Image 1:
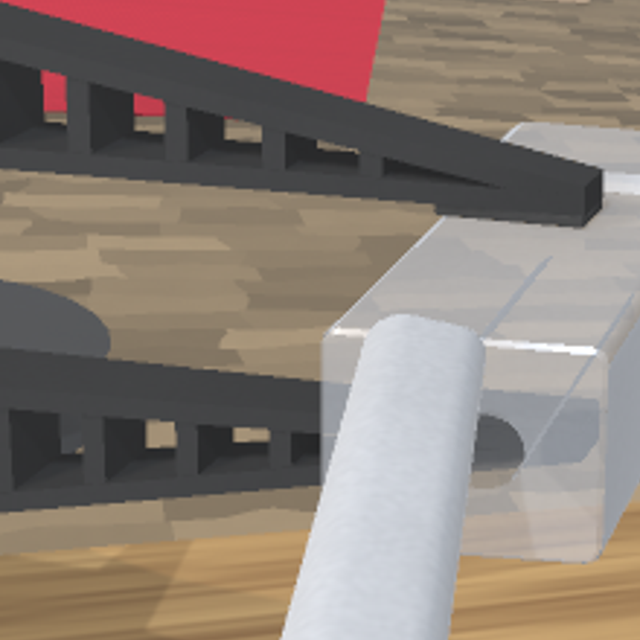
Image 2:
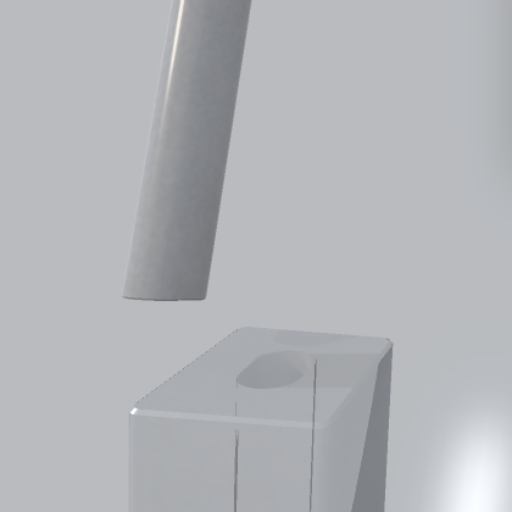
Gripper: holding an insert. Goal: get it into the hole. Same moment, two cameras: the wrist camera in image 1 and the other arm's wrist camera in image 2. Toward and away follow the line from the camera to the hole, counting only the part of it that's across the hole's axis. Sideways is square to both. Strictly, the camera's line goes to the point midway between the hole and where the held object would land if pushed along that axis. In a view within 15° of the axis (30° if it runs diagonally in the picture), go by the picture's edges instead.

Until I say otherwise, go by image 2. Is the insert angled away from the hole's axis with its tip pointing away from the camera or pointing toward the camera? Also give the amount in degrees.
15° toward
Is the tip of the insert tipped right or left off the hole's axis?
Left
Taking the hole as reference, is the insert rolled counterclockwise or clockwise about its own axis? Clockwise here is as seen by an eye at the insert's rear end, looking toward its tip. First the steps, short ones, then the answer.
Across its tip, its midline runs from (129, 299) to (197, 298)
Matched to the hole, that would run from (141, 300) to (186, 297)
So it's rolled about 17° clockwise
Answer: Clockwise
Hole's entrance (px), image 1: (462, 450)
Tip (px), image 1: (425, 351)
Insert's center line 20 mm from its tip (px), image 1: (397, 485)
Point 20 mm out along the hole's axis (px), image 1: (357, 592)
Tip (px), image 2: (165, 298)
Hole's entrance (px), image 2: (278, 368)
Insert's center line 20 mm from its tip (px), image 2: (194, 117)
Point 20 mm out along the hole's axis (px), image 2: (283, 190)
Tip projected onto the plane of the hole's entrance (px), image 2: (164, 361)
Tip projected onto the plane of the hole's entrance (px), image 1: (460, 311)
